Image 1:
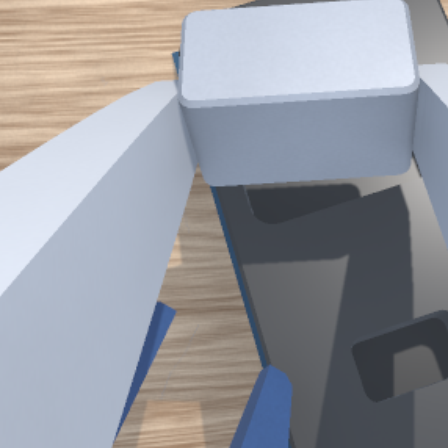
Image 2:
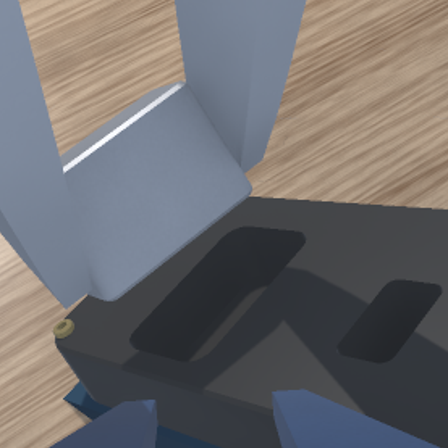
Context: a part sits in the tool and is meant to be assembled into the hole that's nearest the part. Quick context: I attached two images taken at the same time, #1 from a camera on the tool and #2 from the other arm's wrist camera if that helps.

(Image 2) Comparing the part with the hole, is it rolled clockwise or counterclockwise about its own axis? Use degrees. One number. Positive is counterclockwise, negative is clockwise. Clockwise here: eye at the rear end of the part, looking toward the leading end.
-14.8
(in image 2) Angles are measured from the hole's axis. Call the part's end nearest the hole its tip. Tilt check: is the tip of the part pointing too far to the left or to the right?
right
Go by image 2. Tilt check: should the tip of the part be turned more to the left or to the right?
left
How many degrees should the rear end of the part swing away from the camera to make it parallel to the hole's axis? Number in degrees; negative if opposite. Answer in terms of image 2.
-13.5
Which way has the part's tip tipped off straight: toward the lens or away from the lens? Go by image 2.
Toward the lens, by 13.5°.
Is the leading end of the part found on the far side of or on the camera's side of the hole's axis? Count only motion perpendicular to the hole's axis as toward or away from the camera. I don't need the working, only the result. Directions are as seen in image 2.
Camera's side
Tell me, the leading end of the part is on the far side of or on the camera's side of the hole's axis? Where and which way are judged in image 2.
Camera's side
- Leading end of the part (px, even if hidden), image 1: (305, 136)
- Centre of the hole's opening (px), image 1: (336, 144)
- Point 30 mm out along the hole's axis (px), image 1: (336, 92)
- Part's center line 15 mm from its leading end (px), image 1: (300, 89)
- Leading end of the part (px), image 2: (168, 243)
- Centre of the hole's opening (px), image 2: (217, 288)
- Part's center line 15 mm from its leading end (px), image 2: (128, 184)
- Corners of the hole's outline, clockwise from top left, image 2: (234, 224), (315, 232), (198, 366), (120, 345)
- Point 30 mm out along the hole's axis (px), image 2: (159, 181)
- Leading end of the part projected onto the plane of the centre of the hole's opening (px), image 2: (206, 311)
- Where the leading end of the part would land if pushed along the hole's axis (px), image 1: (308, 165)
